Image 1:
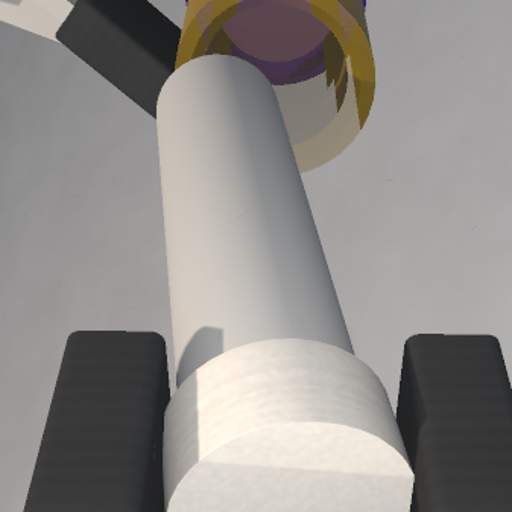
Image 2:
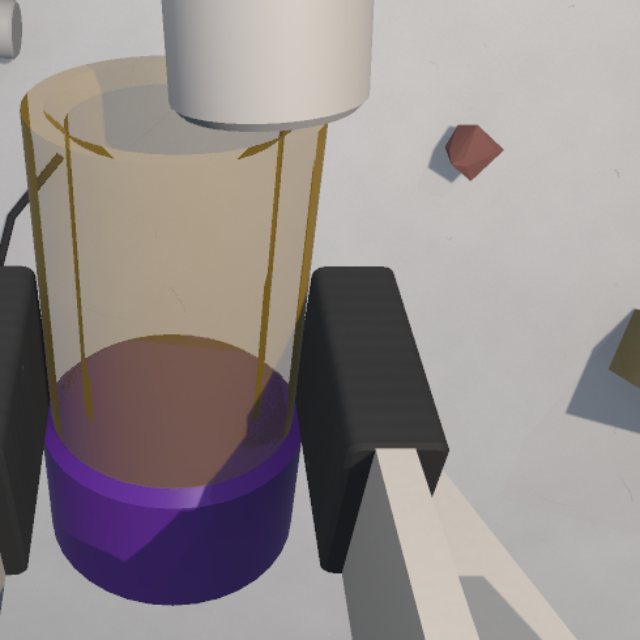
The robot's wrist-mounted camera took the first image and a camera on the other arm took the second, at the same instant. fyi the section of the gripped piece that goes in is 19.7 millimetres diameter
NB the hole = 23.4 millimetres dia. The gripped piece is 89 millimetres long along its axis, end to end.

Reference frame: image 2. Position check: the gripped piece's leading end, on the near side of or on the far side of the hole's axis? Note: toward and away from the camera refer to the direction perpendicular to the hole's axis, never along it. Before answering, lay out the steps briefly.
Image 2: tip at (268, 106), hole at (174, 102)
Image 1: tip at (217, 112), hole at (275, 83)
Let g be the gap along the axis, d the offset away from image 2's camera, and s the offset to the right in image 2
s ≈ 9.5 mm
In image 2 it looks -0.3 mm out along the axis: 0.94 g + 0.34 d - 0.02 s = -0.3
In image 1 it looks -9.3 mm across the axis (right is positive): 0.74 d - 0.67 s = -9.3
Solving: g = 1.3 mm, d = -4.0 mm
Final answer: Near side
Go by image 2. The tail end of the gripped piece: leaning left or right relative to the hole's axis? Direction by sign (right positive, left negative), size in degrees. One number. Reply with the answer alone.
-5
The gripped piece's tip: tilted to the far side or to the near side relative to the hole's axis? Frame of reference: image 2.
Near side
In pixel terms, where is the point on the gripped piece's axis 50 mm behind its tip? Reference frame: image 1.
(250, 284)
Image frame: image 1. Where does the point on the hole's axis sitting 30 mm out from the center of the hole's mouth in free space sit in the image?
(274, 171)
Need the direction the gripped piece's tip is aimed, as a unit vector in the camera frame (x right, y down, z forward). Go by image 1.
[-0.16, -0.65, 0.75]
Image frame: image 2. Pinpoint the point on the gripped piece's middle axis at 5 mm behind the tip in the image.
(267, 53)
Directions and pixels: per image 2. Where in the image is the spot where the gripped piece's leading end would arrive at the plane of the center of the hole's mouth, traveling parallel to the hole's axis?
(267, 118)
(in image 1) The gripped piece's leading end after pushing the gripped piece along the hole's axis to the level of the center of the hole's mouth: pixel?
(218, 109)
